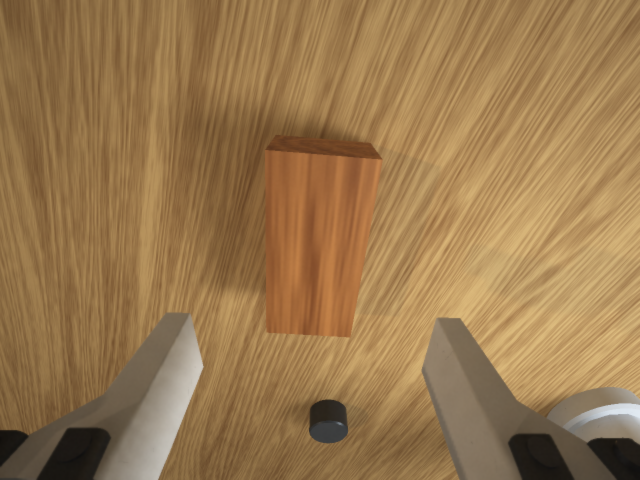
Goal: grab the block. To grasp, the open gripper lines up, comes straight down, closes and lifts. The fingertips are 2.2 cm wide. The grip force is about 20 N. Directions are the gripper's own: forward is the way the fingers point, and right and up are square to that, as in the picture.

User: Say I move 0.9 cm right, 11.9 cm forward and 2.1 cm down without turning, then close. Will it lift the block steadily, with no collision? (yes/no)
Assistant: no

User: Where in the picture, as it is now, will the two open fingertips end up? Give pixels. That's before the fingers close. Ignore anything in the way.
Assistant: (280, 223) and (378, 225)

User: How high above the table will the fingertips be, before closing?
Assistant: 1.1 cm

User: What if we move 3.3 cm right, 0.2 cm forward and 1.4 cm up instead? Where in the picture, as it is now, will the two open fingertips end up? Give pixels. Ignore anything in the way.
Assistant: (317, 300) and (561, 305)

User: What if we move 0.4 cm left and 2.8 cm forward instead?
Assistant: (212, 281) and (391, 285)

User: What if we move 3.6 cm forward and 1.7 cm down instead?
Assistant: (235, 302) and (392, 305)

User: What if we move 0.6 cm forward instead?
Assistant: (204, 326) and (421, 330)

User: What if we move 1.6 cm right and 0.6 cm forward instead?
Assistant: (259, 328) and (476, 332)

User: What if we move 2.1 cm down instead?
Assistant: (208, 388) and (415, 392)

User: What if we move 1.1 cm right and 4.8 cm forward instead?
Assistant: (263, 252) and (417, 256)

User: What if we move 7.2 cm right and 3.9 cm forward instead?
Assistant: (413, 268) and (575, 272)
